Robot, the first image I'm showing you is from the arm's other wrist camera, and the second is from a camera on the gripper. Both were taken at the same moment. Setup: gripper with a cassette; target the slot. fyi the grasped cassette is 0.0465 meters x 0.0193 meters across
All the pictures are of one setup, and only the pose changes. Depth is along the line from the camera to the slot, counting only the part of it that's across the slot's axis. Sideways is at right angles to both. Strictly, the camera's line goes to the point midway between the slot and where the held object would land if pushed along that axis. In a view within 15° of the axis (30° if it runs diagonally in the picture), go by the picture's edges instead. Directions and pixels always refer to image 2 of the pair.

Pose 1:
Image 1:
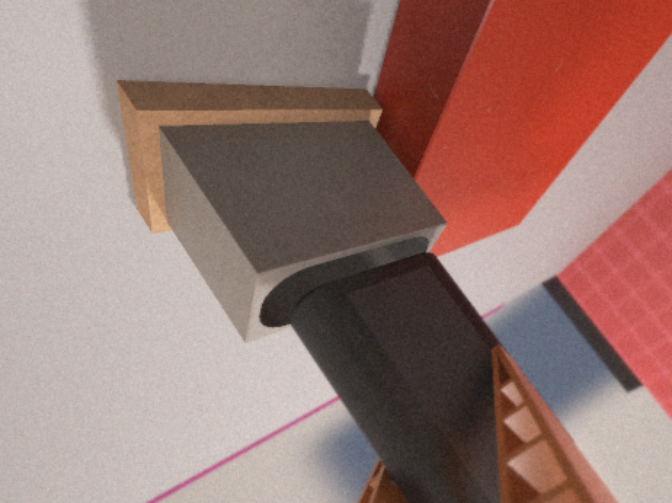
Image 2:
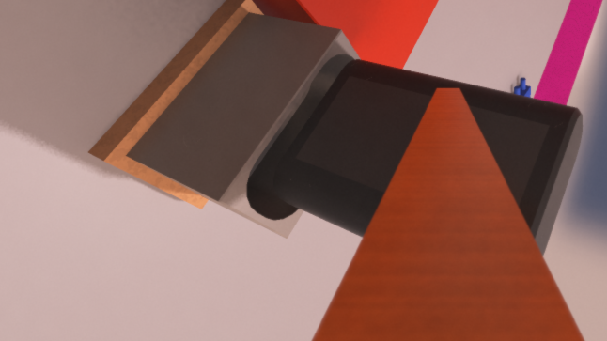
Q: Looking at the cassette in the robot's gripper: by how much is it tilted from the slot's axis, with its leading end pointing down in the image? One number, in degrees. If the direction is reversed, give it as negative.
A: 0
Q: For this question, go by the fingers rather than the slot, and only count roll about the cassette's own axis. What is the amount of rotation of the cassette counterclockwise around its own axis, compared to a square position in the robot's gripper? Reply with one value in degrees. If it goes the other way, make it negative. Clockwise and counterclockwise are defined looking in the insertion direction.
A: 32
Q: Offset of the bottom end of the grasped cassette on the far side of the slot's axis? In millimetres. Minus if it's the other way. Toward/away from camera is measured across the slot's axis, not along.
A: 0.6
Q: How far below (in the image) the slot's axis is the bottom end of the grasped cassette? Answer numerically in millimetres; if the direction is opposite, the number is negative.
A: -2.6
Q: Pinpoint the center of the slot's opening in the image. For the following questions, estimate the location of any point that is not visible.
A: [315, 134]
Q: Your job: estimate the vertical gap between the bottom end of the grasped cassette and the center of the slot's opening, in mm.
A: 3.0

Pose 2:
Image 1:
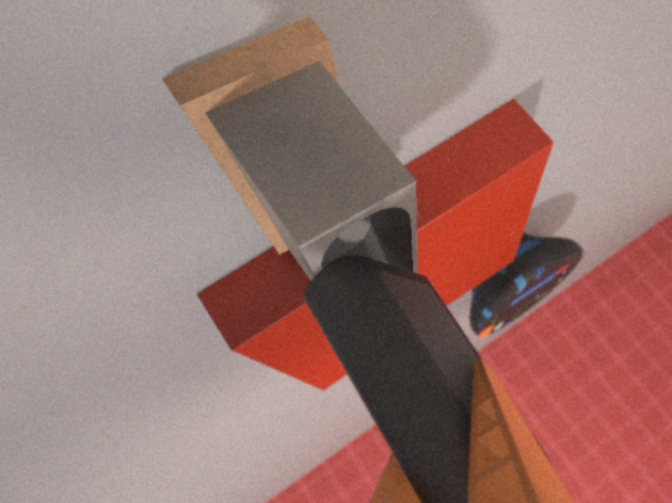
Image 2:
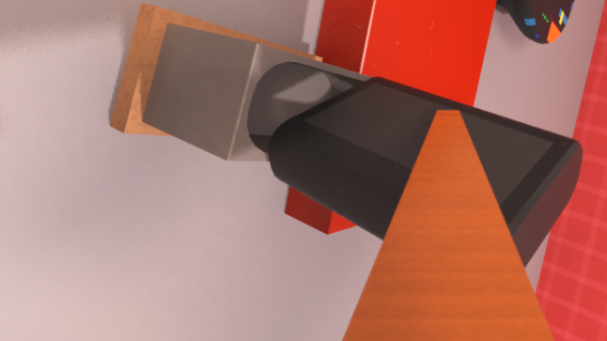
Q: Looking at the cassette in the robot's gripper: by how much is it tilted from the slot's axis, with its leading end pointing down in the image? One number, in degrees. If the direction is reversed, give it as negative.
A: -4
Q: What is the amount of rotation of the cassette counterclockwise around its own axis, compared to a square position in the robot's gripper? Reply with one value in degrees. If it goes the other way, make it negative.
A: 2
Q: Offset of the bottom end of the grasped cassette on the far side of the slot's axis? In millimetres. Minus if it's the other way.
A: 2.6
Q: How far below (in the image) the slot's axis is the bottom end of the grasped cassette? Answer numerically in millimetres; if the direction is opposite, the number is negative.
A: 1.9
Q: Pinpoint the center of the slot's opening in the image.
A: [327, 114]
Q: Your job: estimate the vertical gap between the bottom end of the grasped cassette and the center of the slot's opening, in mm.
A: 1.6

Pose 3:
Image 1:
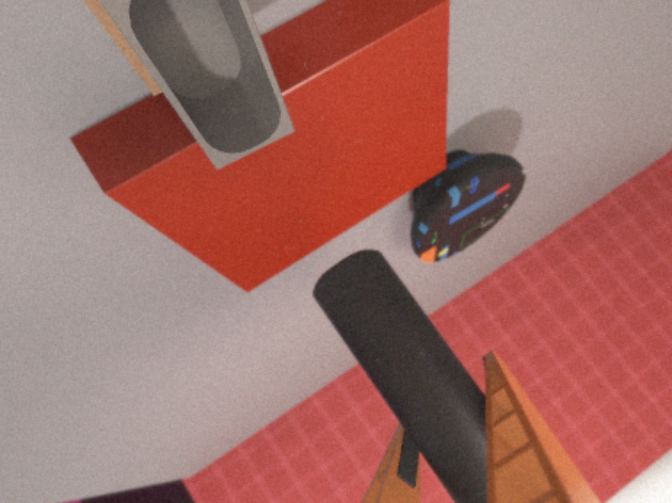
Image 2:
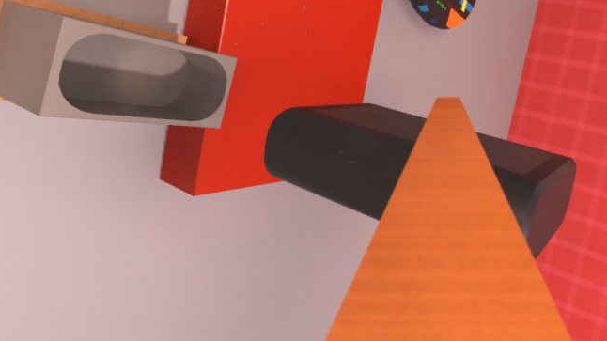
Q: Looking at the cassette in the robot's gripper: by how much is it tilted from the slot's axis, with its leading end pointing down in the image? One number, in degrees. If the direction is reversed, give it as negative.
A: 0
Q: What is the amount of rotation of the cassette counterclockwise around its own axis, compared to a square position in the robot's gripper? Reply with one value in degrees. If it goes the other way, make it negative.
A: -21
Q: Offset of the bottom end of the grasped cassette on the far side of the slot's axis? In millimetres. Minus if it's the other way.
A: 10.9
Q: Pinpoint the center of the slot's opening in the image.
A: [156, 82]
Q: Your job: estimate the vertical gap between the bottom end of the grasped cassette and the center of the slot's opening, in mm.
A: 68.7

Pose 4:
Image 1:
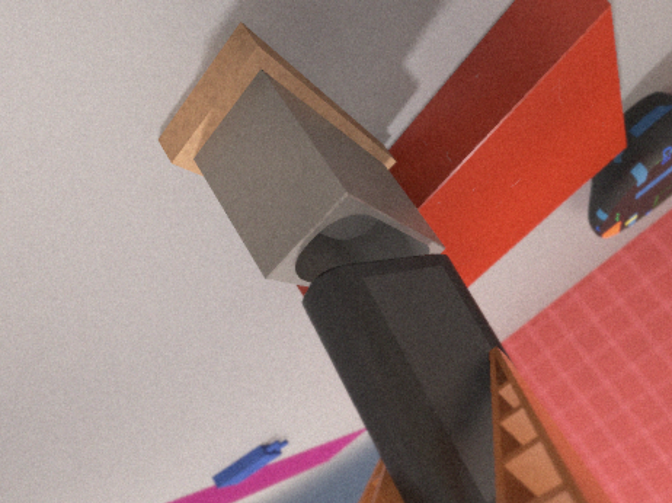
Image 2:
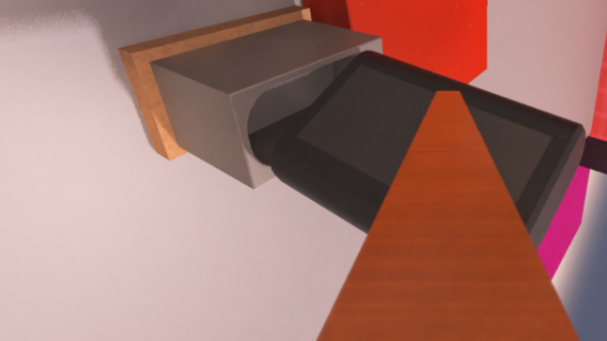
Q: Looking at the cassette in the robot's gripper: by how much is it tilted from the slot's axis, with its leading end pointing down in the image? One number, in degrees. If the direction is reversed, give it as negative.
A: -4
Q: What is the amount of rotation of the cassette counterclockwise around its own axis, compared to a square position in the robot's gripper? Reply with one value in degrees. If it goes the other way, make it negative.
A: 26
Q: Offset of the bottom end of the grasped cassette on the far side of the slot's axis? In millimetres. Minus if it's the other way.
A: -4.2
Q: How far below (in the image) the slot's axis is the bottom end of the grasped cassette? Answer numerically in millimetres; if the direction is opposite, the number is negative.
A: 1.9
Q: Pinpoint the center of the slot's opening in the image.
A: [325, 105]
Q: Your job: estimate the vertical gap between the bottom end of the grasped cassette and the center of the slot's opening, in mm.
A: 7.8

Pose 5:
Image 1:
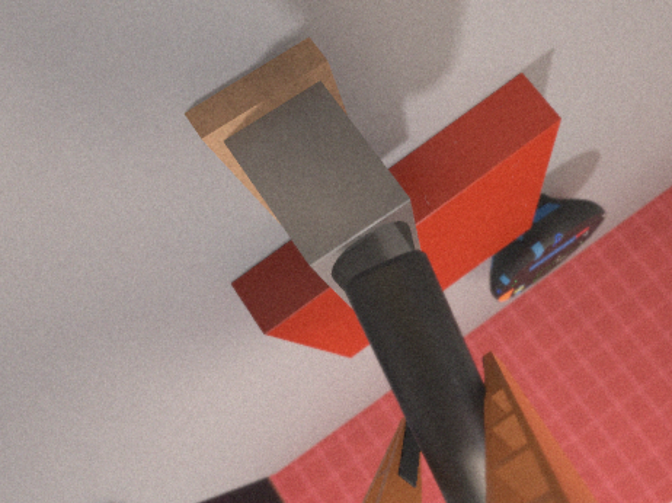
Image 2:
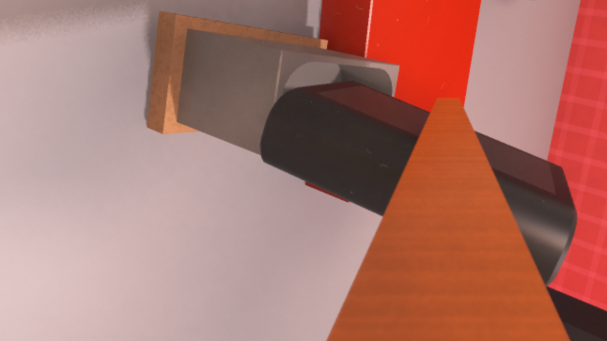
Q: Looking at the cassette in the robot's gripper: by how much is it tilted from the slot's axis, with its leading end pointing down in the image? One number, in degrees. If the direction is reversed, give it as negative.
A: -7
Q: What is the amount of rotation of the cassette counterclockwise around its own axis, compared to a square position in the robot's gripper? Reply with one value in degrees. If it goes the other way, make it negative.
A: -21
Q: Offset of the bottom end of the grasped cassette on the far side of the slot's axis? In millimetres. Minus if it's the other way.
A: -22.7
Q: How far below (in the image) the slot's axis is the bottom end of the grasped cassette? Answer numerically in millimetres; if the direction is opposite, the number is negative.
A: 5.8
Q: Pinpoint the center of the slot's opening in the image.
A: [345, 103]
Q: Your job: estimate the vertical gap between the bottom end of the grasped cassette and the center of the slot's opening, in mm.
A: 9.7

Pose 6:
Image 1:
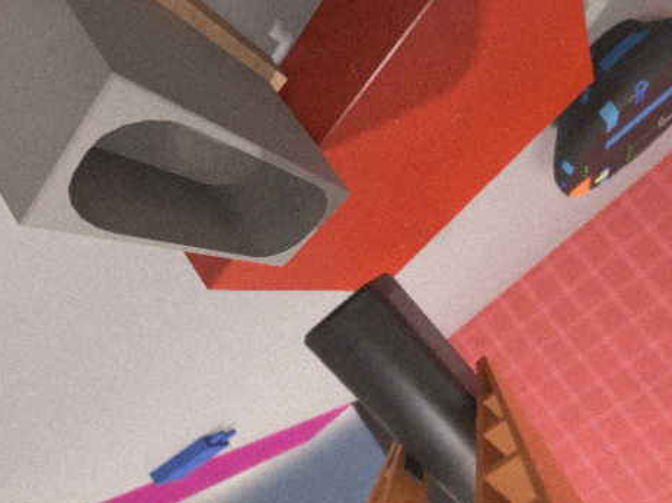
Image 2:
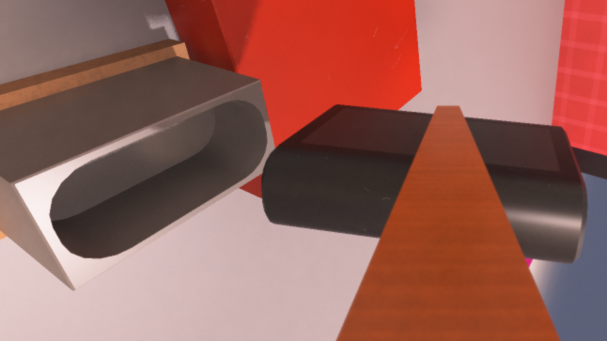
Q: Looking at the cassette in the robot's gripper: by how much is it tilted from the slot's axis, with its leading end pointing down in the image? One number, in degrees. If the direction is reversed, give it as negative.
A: 14
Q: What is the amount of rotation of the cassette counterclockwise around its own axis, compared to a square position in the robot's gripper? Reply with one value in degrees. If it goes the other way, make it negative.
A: -10
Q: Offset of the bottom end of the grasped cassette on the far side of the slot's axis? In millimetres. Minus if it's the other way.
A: 12.3
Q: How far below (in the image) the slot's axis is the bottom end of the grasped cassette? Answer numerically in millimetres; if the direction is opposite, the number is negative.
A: -15.7
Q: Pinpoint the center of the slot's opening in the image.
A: [180, 170]
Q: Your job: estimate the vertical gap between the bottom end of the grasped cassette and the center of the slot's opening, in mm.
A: 24.3
